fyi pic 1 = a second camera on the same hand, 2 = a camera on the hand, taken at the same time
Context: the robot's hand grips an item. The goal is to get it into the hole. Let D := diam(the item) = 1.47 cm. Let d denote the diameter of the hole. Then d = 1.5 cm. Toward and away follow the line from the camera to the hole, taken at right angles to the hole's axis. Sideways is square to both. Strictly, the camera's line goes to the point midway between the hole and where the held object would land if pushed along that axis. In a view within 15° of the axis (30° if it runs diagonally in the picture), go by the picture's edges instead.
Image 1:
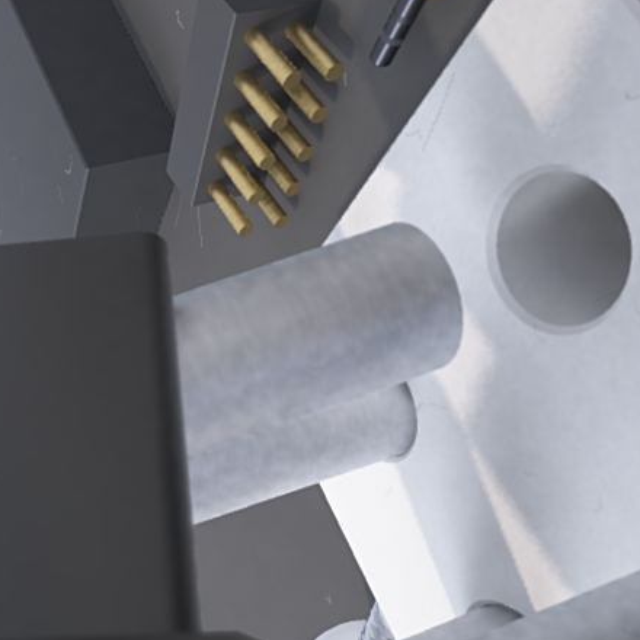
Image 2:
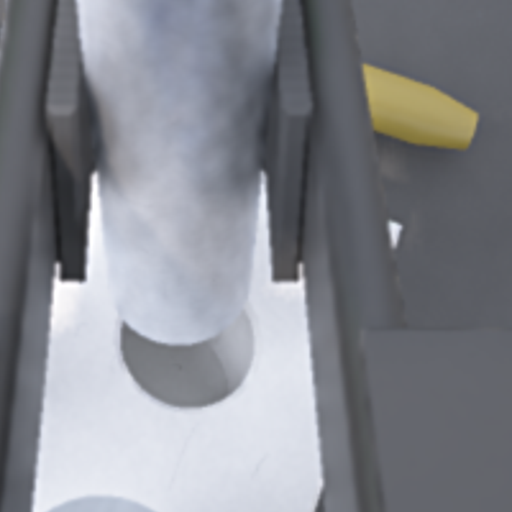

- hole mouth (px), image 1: (552, 252)
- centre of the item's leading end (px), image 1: (411, 297)
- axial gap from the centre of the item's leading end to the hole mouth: 14 mm
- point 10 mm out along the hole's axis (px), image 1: (467, 275)
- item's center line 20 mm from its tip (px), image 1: (220, 364)
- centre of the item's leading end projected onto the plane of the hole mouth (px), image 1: (524, 265)

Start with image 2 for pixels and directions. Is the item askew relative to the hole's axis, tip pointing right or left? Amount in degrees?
right, 8.3°
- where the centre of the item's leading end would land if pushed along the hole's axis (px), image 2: (161, 319)
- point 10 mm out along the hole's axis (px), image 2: (202, 307)
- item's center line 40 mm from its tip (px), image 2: (179, 68)
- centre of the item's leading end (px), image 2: (179, 274)
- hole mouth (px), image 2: (188, 338)

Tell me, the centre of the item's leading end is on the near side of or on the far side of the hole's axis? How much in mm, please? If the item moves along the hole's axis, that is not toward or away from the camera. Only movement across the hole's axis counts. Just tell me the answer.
far side, 1 mm

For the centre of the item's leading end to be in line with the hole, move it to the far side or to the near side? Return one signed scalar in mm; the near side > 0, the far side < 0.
1

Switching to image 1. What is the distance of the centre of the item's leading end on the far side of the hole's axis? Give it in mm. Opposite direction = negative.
4

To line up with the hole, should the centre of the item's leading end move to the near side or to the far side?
near side

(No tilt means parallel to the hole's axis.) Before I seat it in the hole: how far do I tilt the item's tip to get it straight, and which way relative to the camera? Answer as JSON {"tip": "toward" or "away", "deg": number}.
{"tip": "away", "deg": 7.6}

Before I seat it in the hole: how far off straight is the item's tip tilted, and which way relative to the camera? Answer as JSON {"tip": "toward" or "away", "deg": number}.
{"tip": "toward", "deg": 7.6}
